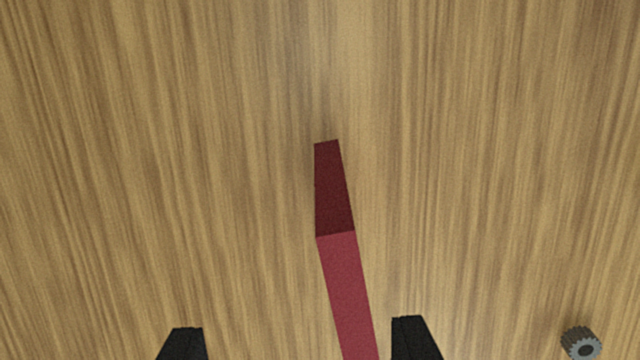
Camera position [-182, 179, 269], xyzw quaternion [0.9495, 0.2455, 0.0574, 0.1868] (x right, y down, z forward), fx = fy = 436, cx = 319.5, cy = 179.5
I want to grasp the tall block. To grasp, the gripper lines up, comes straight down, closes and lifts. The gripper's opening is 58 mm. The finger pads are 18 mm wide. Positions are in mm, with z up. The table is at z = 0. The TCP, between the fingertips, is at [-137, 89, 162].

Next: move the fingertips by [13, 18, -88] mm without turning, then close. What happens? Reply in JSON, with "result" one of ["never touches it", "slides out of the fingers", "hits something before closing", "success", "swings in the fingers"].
{"result": "success"}

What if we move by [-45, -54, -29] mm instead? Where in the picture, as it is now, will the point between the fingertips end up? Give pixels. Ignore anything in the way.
[136, 342]
